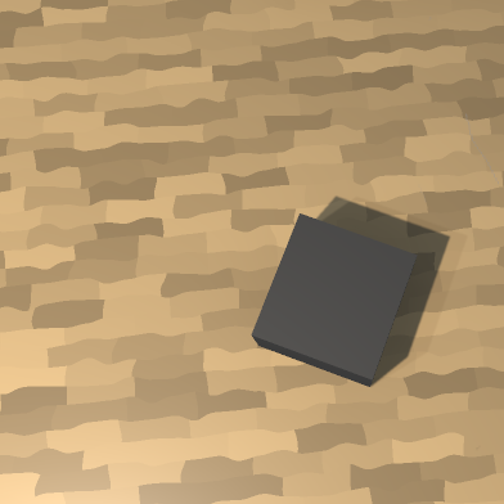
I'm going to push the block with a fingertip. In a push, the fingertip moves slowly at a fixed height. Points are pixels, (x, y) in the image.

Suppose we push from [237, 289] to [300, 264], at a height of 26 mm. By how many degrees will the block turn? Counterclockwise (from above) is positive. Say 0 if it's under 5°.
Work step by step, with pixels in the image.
In the image, it goes mostly right.
The center of mass is at [335, 301].
The push's line passes above the center of mass.
Pushing right, above the center of mass, turns it clockwise.
Answer: -19
